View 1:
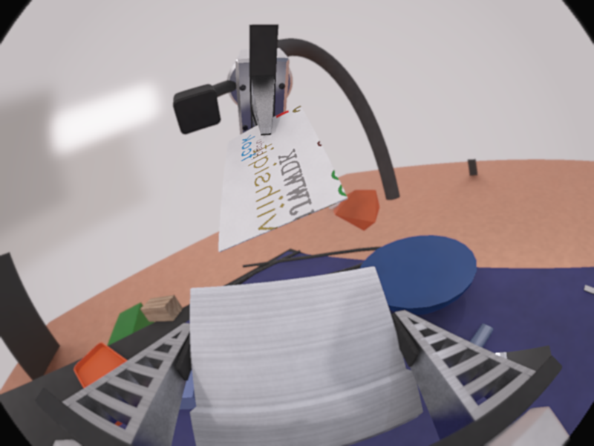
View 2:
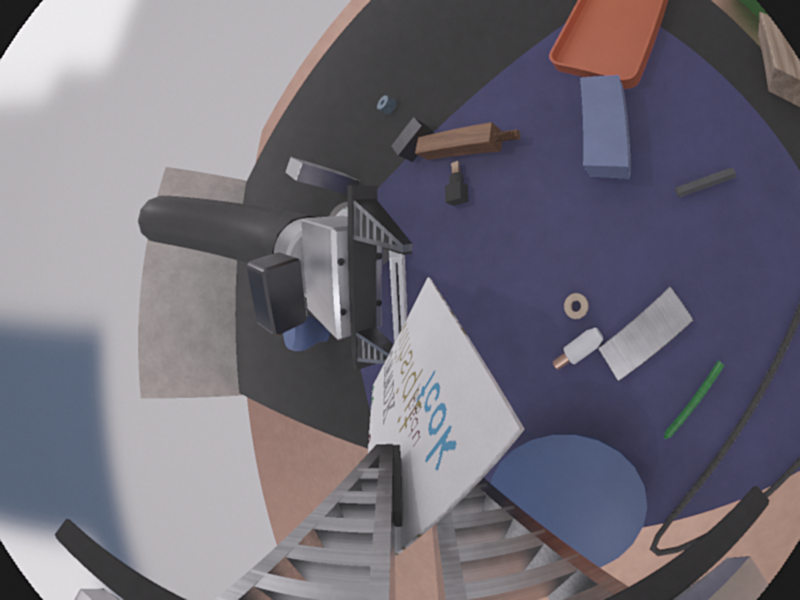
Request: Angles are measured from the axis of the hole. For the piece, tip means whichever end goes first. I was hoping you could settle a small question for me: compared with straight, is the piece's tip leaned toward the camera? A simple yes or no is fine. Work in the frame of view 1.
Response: Yes
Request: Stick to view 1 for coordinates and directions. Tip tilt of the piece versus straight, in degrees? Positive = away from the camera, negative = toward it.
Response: -2°
